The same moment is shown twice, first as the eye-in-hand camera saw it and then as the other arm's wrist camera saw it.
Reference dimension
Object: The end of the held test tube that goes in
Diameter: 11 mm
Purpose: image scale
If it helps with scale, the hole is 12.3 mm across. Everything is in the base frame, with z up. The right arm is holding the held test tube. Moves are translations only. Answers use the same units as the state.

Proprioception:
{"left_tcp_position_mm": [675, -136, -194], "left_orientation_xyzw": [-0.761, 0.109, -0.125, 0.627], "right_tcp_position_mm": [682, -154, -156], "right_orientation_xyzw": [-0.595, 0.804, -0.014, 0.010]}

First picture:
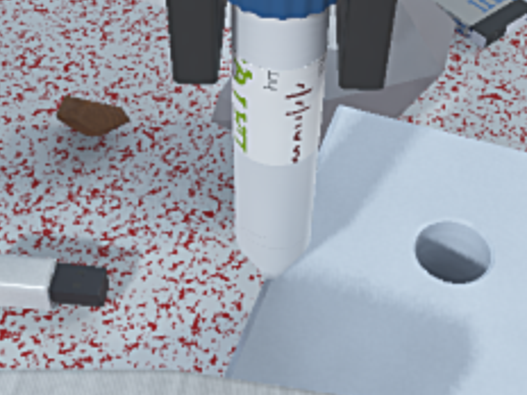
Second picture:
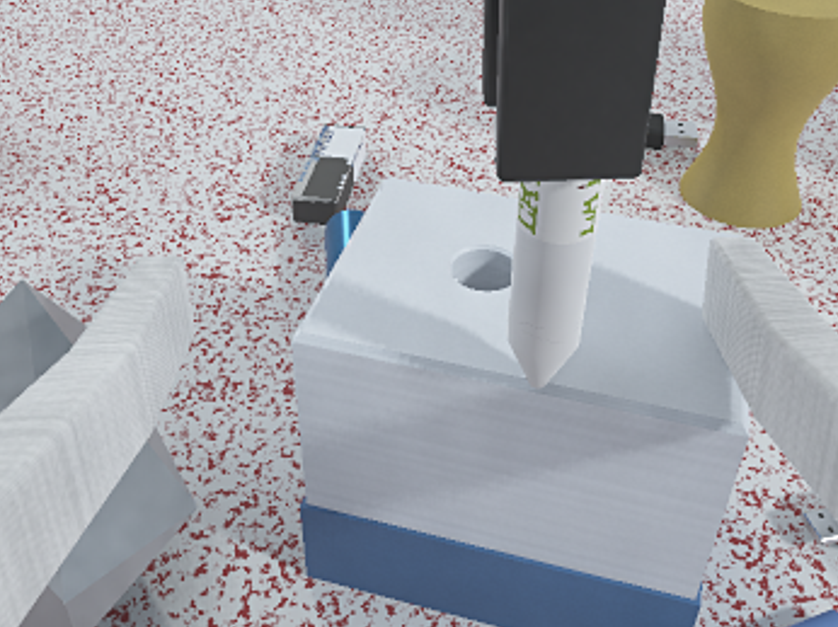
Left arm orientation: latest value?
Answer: [-0.761, 0.109, -0.125, 0.627]

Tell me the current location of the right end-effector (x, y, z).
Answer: [682, -154, -156]

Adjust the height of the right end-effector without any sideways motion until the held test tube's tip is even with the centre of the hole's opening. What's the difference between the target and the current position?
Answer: [0, 0, 0]
